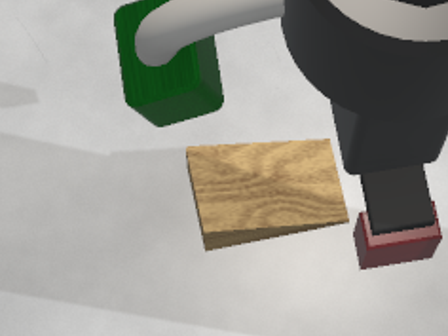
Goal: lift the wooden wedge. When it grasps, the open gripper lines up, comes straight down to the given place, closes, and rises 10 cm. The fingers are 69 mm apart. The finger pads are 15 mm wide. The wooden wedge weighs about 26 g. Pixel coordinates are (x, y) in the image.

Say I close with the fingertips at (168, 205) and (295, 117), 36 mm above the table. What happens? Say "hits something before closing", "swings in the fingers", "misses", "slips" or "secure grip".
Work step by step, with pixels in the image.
Way in: clear.
Between the pads: nothing. They close 8 mm short of it.
Answer: misses
